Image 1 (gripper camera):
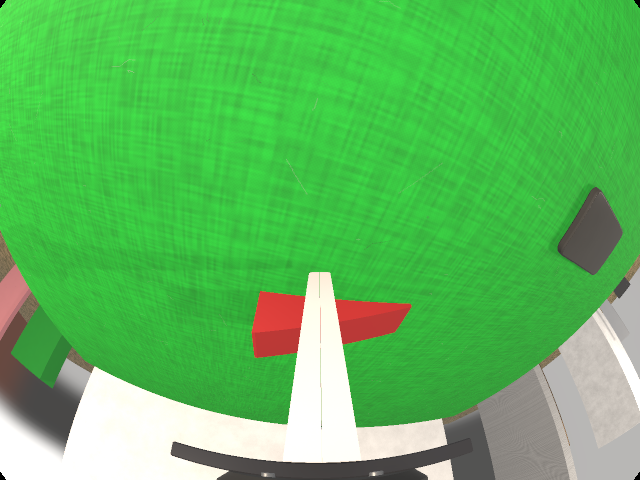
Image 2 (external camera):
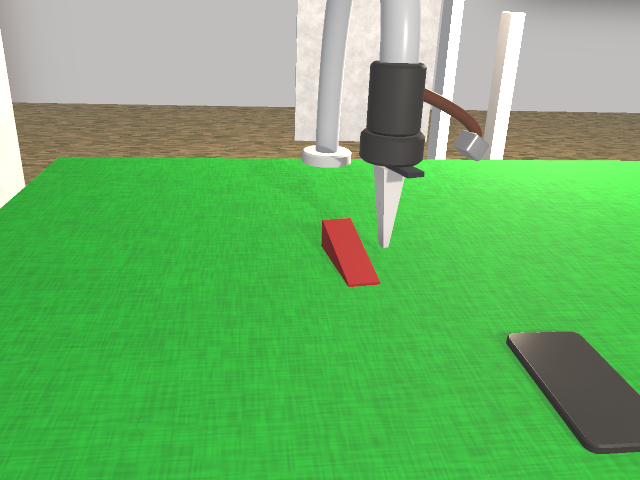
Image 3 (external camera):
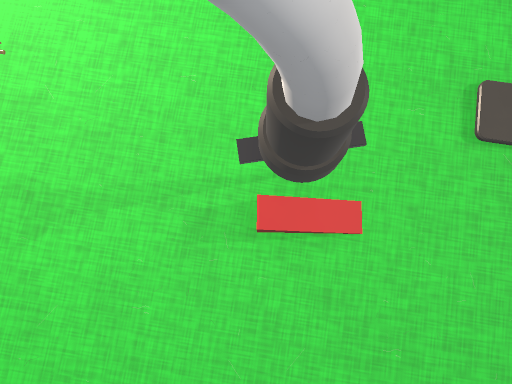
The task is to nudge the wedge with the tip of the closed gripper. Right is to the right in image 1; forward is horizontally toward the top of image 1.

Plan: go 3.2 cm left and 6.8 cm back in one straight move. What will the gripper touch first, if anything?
The wedge
